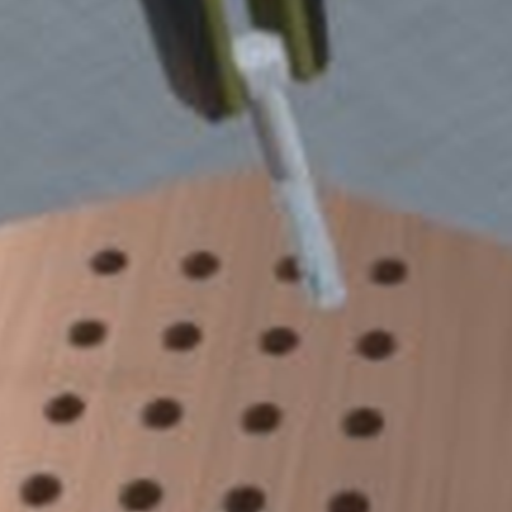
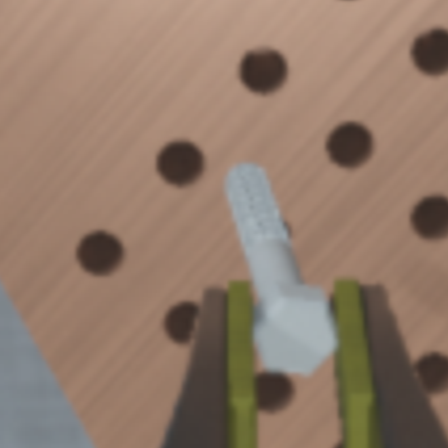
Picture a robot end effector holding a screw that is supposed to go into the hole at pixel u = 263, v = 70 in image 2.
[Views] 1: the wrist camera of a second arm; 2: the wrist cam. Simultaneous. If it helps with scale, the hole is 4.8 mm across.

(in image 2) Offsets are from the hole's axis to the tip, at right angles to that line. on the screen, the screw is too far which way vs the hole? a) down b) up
a
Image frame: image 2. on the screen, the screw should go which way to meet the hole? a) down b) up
b
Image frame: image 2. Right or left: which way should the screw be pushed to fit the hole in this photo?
It should be pushed to the right.
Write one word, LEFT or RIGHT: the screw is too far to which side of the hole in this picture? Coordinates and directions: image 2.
LEFT
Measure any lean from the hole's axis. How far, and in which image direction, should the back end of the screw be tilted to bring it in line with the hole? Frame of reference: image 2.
6° to the left
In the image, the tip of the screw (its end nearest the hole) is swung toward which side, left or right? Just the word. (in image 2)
left
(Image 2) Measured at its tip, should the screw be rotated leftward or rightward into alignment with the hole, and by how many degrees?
Rightward, 6°
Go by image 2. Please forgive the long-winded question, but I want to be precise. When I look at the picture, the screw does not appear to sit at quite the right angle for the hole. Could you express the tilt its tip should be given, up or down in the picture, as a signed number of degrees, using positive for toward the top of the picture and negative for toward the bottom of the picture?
-7°
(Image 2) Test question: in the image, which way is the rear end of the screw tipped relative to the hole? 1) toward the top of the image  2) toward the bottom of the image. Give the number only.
2
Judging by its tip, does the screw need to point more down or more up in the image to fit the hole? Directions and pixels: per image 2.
down
